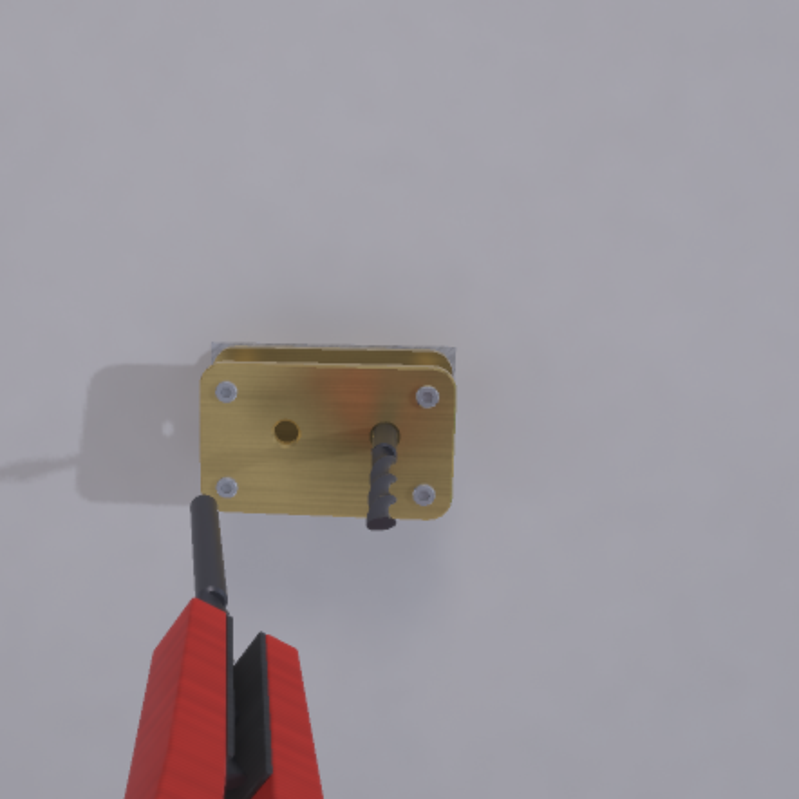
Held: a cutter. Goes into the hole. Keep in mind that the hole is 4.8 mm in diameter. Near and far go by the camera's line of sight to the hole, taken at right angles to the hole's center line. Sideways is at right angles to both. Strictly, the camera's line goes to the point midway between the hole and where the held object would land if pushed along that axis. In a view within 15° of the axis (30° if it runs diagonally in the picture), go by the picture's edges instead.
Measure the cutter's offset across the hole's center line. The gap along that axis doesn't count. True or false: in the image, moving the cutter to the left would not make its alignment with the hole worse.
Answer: False

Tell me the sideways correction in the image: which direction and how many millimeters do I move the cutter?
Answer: Right, 8.0 mm

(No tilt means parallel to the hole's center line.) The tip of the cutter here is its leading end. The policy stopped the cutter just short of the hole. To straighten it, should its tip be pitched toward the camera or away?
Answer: Its tip should be pitched away from the camera.

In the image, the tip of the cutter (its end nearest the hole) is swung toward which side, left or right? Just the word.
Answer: left

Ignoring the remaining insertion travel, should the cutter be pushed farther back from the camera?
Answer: No.
